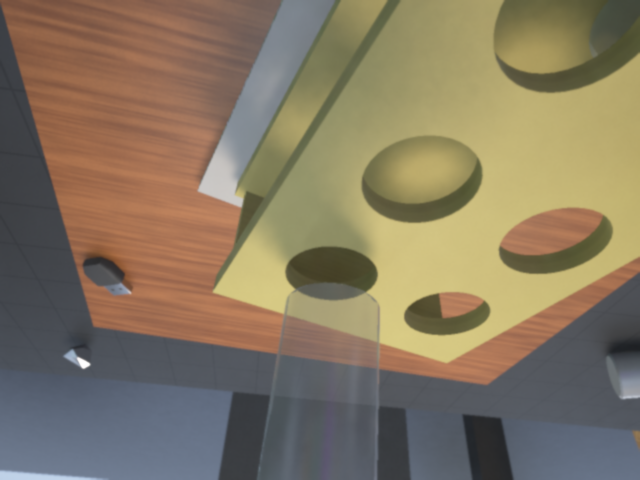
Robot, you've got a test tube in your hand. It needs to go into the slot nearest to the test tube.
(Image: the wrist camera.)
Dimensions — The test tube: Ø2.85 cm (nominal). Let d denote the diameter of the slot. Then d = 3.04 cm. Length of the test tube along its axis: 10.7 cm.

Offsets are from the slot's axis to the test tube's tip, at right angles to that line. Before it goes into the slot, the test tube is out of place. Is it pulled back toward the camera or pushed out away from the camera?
Pulled back

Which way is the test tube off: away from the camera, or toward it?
toward

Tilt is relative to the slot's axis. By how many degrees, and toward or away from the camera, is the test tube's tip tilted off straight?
2 degrees, toward the camera.

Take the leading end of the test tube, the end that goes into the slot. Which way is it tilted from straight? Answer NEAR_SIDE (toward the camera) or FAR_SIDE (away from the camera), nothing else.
NEAR_SIDE

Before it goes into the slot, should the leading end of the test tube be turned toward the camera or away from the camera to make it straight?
away

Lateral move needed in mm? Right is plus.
-0.8 mm

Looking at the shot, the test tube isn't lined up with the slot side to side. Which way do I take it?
Left

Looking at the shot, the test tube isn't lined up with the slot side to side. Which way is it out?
Right

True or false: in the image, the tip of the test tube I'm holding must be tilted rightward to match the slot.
False

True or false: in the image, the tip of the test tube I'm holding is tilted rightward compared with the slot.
True
